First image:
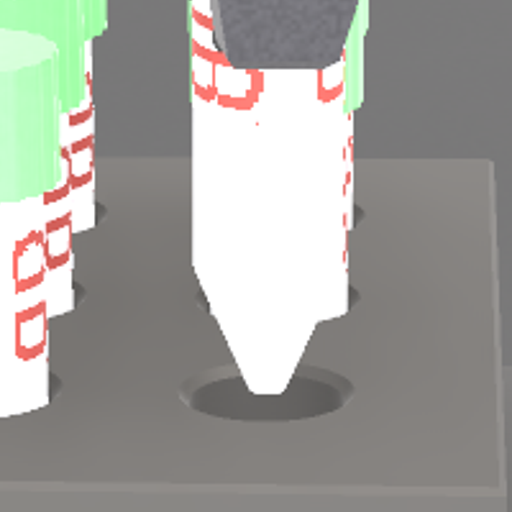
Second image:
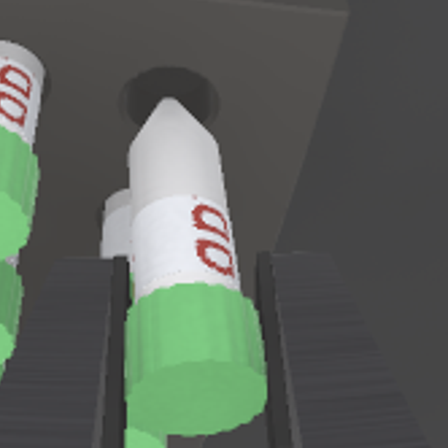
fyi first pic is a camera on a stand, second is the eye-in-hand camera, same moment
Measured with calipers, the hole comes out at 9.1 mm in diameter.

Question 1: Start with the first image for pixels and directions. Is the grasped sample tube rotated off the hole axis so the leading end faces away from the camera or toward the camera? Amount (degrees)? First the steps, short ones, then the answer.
If it were straight, the grasped sample tube would be seen about 70° from end-on
It's seen about 67° from end-on
Its tail end leans 70 - 67 = 3° toward the camera, so its leading end points away from the camera
Answer: Away, 3°
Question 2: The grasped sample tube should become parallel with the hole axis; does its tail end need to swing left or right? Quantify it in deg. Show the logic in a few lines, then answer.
Leading end at (267, 387)
10 mm back along its center line: (267, 227)
If it were straight, that would be at (266, 224)
The difference has a component of 1.6 px right
At about 17.42 px/mm, that's 1.6 / 17.42 = 0.1 mm
Its tail end leans asin(0.1 / 10) = 1° that way, so its leading end points left
Answer: Left, 1°
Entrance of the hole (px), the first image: (266, 391)
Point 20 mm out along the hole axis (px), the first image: (264, 60)
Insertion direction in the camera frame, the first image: [0.03, 0.95, 0.32]
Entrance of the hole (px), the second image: (168, 105)
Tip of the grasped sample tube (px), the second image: (168, 106)
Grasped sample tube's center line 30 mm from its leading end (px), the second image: (191, 336)
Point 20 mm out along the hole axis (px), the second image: (168, 247)
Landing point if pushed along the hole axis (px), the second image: (168, 104)
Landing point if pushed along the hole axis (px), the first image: (267, 391)
